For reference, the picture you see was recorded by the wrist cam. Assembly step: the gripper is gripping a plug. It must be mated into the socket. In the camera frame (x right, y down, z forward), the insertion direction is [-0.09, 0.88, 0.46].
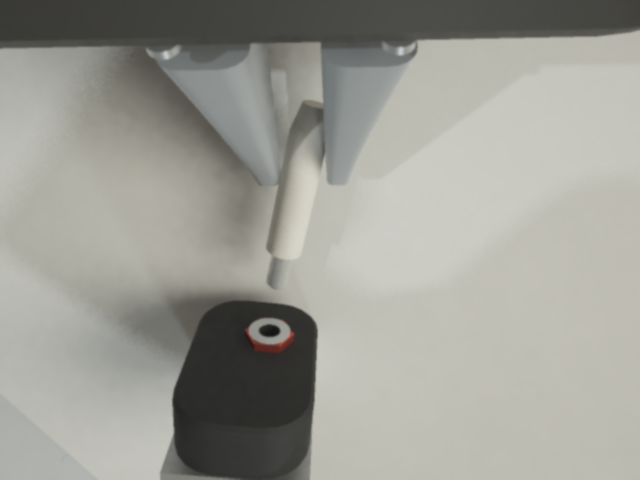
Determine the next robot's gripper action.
Swing the plug's back end 7° left, pivoting on its leading end. Move the plug 0.9 mm left and 9.0 mm closer to the camera. Then slide it straight in.
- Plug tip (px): [275, 285]
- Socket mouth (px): [269, 330]
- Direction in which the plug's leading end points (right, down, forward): [-0.22, 0.86, 0.45]
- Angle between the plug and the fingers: 33°
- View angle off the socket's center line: 53°
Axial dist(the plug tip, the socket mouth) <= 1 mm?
No
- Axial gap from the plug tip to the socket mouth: 8.1 mm
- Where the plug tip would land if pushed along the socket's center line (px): [274, 310]
